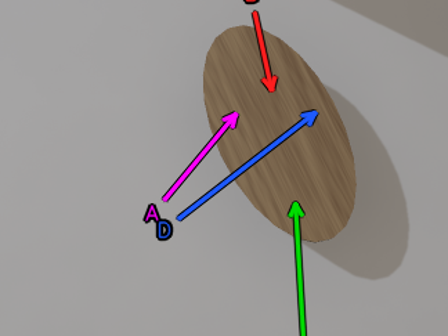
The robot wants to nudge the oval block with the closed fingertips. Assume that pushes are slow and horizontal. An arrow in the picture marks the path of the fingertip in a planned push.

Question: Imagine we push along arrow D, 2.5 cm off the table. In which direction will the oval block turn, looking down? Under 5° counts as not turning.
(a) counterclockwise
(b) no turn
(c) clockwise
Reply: a
